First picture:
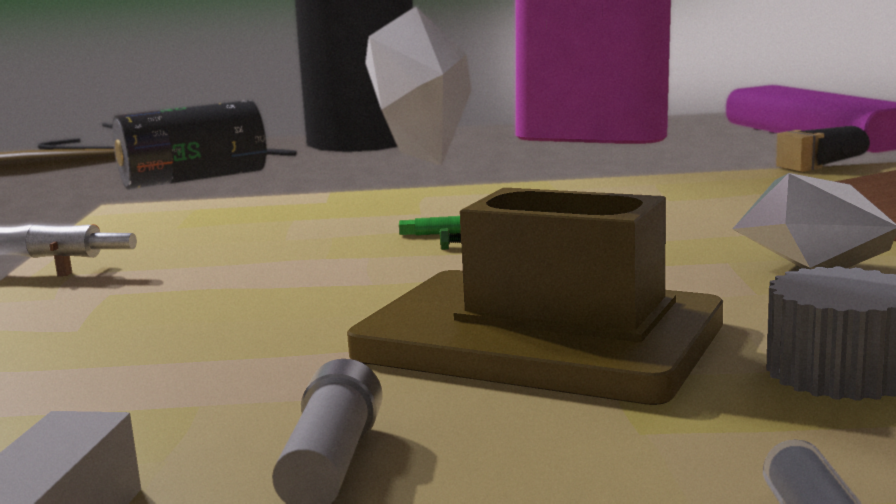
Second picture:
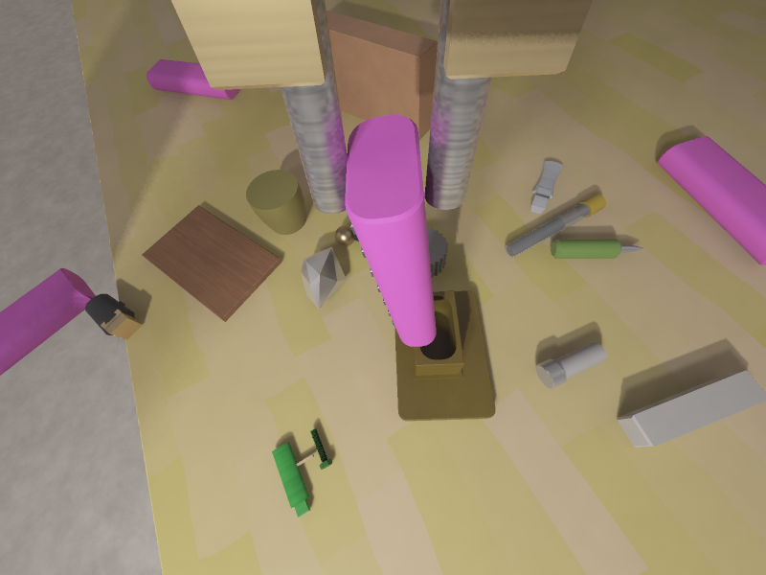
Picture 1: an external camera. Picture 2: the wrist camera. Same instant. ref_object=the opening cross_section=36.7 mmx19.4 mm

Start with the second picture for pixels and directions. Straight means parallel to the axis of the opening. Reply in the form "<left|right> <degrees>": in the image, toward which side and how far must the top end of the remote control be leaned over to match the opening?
right 5

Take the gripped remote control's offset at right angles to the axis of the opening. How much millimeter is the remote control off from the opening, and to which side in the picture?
11.1 mm to the left

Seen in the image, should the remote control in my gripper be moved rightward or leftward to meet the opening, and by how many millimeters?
Rightward, 11.1 mm

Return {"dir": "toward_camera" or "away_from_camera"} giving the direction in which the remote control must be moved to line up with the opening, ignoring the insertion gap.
{"dir": "toward_camera"}
